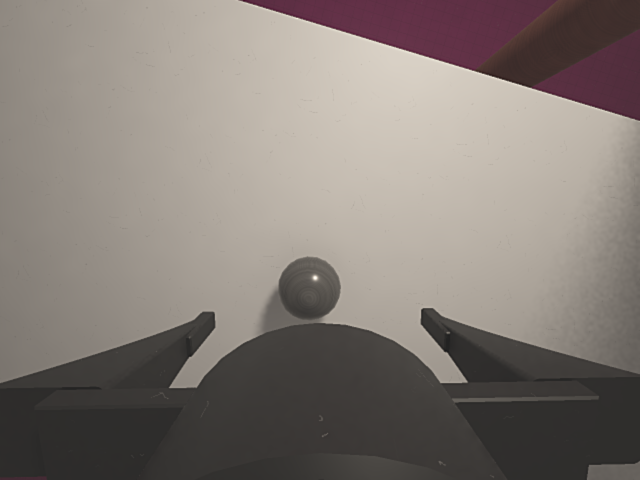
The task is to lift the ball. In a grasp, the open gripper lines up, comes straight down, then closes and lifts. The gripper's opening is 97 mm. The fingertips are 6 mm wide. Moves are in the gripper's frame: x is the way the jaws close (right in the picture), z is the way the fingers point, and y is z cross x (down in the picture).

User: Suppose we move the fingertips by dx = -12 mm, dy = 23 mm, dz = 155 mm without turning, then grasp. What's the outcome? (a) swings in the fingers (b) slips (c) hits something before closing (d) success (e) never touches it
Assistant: d

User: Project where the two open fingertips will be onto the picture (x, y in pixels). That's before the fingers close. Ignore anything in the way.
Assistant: [260, 276] and [352, 275]

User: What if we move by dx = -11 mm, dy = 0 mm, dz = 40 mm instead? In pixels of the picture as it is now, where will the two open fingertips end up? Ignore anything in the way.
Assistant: [221, 292] and [378, 289]

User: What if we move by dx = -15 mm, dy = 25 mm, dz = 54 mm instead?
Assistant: [224, 321] and [366, 319]

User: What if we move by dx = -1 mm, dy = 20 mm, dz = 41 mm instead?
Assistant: [239, 321] and [392, 318]

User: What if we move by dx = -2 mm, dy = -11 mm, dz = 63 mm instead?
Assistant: [246, 265] and [384, 263]

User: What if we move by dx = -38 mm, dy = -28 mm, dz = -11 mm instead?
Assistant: [107, 269] and [342, 266]

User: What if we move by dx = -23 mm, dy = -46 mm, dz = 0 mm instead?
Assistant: [156, 221] and [373, 219]

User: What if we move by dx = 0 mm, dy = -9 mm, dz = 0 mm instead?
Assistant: [214, 302] and [421, 299]

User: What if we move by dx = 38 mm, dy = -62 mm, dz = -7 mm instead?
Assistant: [290, 183] and [523, 180]
